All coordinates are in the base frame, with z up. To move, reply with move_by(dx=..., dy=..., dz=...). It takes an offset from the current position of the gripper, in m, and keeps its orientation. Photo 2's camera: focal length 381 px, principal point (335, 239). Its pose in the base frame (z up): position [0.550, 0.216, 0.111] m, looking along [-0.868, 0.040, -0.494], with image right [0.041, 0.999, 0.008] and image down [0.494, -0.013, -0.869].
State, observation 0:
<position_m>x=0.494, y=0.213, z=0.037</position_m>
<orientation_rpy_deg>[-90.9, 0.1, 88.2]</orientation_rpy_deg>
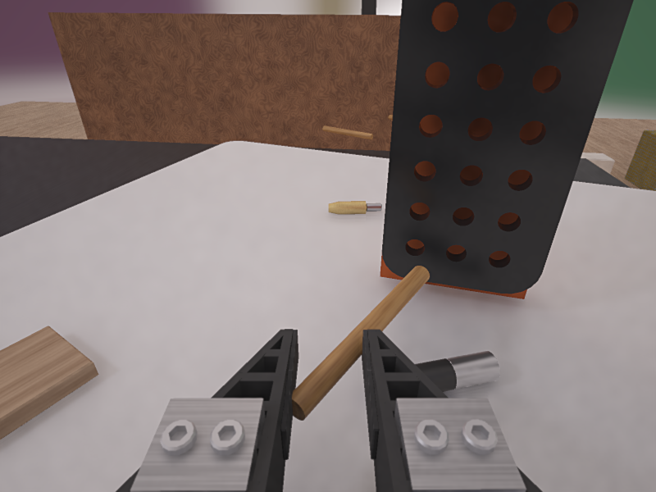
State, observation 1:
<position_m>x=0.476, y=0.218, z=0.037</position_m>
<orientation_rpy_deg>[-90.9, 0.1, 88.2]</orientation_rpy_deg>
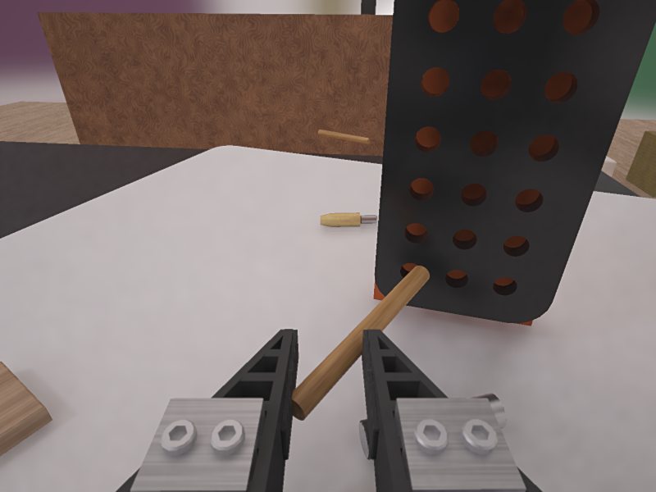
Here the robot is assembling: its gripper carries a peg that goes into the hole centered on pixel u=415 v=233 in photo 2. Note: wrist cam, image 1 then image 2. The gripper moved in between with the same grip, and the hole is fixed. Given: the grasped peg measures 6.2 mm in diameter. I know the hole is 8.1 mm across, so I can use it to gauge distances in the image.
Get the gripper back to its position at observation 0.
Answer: move_by(dx=0.018, dy=-0.005, dz=0.000)
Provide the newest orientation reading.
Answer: [-90.9, 0.1, 88.2]
